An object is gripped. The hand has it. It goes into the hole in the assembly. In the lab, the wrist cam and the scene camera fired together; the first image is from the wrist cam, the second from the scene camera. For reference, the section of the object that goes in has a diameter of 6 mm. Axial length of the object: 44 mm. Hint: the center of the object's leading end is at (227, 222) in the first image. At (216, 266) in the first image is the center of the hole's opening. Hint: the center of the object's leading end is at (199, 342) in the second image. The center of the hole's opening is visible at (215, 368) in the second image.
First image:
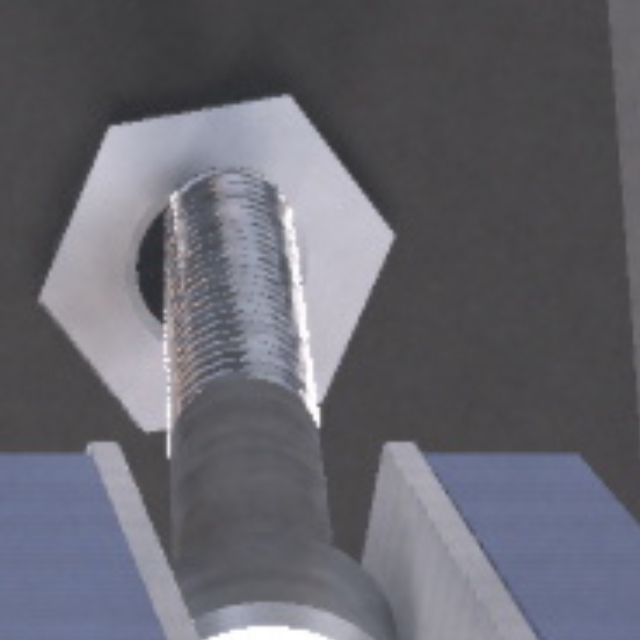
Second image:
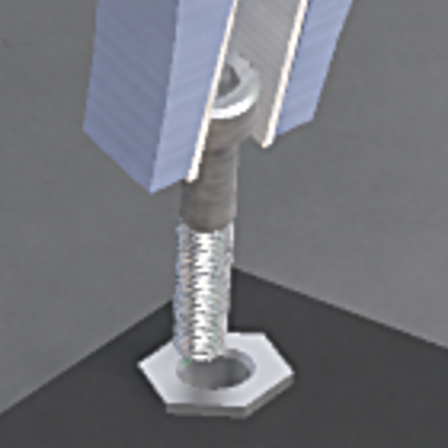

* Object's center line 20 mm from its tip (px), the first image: (241, 410)
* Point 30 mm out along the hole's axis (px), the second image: (206, 129)
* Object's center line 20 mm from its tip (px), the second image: (205, 228)
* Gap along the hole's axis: 2.5 mm
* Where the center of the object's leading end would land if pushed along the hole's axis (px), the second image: (200, 361)
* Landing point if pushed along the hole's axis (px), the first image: (214, 218)
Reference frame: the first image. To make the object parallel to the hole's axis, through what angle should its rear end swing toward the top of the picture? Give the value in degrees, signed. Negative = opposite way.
18
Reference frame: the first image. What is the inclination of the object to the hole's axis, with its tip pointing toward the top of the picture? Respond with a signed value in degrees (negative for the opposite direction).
18
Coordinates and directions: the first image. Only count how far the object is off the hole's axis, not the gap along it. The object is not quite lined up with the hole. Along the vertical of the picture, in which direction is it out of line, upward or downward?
Upward
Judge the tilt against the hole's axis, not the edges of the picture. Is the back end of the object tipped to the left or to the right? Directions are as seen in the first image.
left
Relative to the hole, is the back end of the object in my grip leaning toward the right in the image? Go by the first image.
No
